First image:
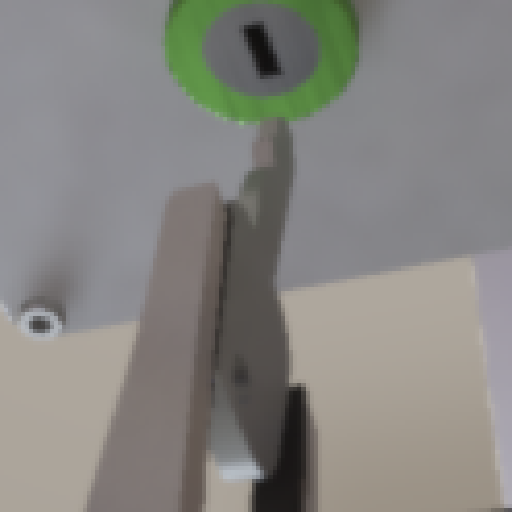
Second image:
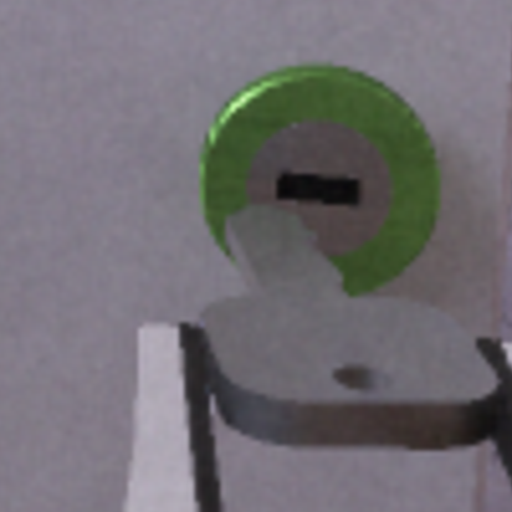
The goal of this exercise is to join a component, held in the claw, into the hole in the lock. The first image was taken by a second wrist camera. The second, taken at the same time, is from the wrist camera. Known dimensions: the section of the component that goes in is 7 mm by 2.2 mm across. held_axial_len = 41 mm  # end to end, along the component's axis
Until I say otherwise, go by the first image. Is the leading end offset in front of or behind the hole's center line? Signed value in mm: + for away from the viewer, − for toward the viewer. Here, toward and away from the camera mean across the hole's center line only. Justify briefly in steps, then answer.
The first image: leading end at (279, 127), hole at (261, 50)
The second image: leading end at (260, 217), hole at (319, 189)
Let g be the gap along the axis, d the offset away from the first image's camera, and s the offset to the right in the first image
s ≈ 2.4 mm
In the first image it looks 8.0 mm out along the axis: 0.63 g + 0.78 d - 0.01 s = 8.0
In the second image it looks 2.0 mm out along the axis: 0.34 g - 0.47 d + 0.82 s = 2.0
Solving: g = 6.8 mm, d = 4.8 mm
Answer: +4.8
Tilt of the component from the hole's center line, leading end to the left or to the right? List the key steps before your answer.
Leading end at (279, 127)
30 mm back along its center line: (237, 321)
If it were straight, that would be at (269, 360)
The difference has a component of 34.1 px to the left
At about 11.35 px/mm, that's 34.1 / 11.35 = 3.0 mm
Its tail end leans asin(3.0 / 30) = 6° that way, so its leading end points to the right
Answer: Right
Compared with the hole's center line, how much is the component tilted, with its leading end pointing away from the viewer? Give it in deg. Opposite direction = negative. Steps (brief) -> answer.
If it were straight, the component would be seen about 42° from end-on
It's seen about 34° from end-on
Its tail end leans 42 - 34 = 8° toward the viewer, so its leading end points away from the viewer
Answer: +8
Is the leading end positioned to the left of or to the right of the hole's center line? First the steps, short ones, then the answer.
Leading end at (279, 127), hole at (261, 50)
Gap along the axis ≈ 6.8 mm
Pushed straight in, it lands at (281, 85)
Its miss has a component of 21.5 px to the right
Scale that way ≈ 9.05 px/mm
Offset = 21.5 / 9.05 = 2.4 mm
Answer: Right
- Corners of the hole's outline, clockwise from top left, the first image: (240, 26), (263, 21), (282, 73), (260, 78)
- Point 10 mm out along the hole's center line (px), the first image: (257, 112)
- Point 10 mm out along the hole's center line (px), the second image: (323, 230)
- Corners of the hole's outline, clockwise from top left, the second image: (278, 171), (362, 178), (359, 206), (276, 199)
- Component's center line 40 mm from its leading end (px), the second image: (370, 417)
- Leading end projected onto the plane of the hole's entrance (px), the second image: (259, 190)
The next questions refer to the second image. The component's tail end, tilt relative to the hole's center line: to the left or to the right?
Right
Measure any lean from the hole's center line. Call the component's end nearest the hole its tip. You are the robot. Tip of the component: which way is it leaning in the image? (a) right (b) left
b
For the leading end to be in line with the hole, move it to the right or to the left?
Right
